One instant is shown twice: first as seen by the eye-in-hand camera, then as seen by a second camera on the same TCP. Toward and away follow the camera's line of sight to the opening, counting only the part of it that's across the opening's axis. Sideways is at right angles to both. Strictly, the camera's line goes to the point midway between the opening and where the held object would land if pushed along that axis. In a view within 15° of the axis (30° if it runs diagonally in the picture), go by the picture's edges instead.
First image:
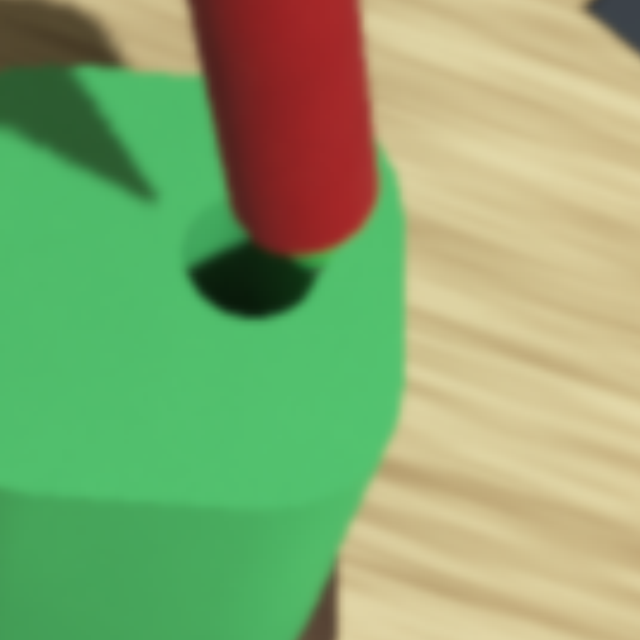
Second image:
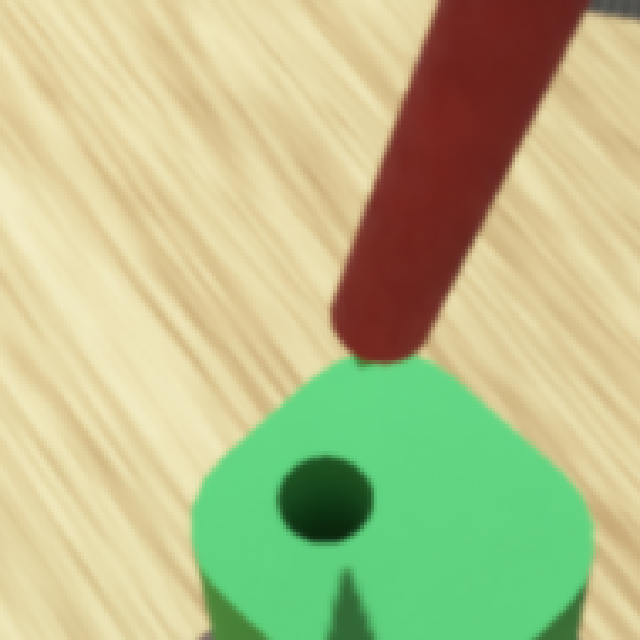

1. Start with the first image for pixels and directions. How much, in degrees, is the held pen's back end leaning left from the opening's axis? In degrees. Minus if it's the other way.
11

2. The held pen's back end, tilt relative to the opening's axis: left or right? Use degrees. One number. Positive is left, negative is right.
11
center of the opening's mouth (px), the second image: [325, 499]
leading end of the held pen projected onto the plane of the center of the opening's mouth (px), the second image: [364, 435]
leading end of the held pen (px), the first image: [315, 267]
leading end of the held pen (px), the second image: [361, 363]
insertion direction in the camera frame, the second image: [0.00, 0.41, 0.91]
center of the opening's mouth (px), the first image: [251, 256]

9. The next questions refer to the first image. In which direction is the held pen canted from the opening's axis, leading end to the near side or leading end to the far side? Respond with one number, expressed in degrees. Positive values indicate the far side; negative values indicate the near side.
4
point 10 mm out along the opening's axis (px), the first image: [268, 200]
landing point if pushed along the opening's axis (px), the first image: [282, 360]
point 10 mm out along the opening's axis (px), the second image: [322, 460]
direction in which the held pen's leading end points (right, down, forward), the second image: [-0.16, 0.29, 0.94]

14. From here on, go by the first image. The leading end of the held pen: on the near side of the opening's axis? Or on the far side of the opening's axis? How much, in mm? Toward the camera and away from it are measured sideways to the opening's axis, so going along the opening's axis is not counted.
7 mm to the near side

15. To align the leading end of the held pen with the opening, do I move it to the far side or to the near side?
far side
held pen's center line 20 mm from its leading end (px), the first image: [296, 146]
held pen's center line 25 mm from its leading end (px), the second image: [399, 272]

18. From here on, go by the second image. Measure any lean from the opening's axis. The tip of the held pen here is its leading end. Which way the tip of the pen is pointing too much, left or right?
It points too much to the left.

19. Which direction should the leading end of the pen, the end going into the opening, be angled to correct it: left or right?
right
